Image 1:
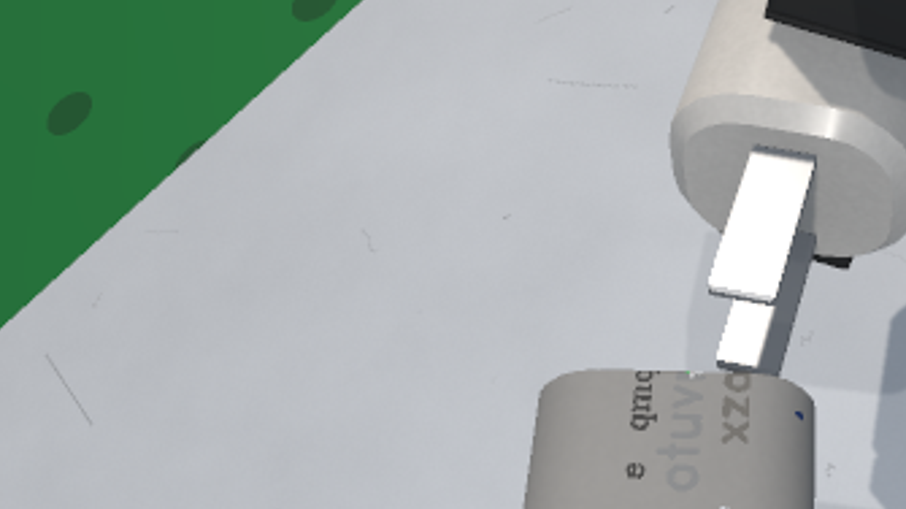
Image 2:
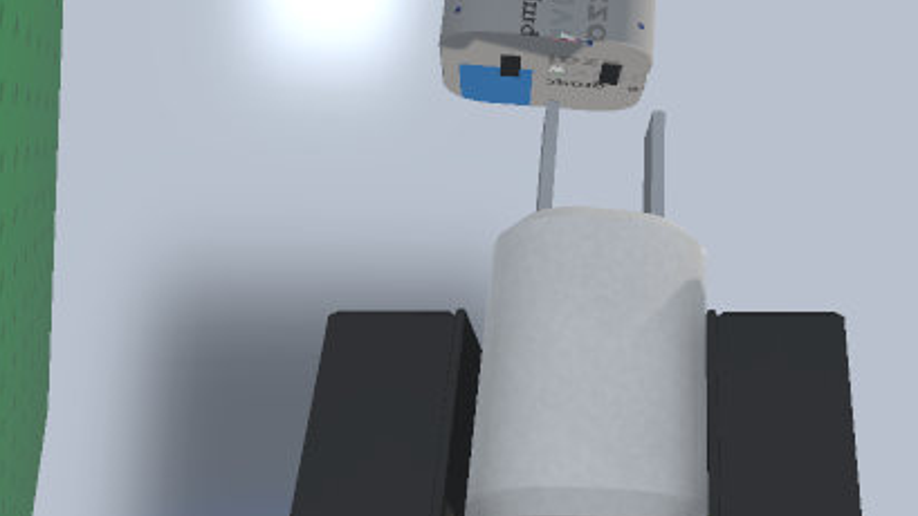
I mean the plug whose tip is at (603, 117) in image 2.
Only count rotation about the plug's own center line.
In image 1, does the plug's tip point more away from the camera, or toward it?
Toward

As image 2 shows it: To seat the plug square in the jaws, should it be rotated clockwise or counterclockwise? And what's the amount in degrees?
11° counterclockwise

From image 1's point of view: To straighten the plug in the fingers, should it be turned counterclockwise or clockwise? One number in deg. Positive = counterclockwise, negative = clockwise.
-11

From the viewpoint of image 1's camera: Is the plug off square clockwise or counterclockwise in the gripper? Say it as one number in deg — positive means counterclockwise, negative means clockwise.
11
